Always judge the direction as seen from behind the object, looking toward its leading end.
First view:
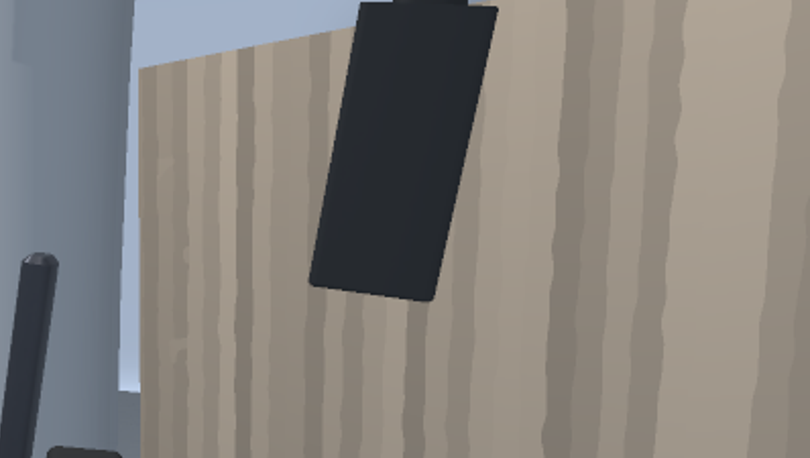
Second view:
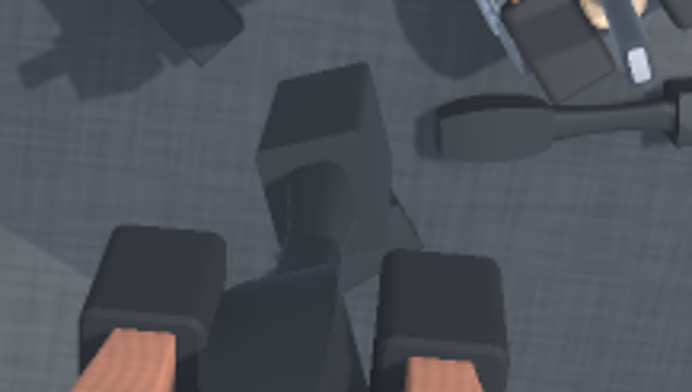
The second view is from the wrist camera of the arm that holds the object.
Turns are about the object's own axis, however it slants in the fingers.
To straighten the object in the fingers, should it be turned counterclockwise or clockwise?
clockwise
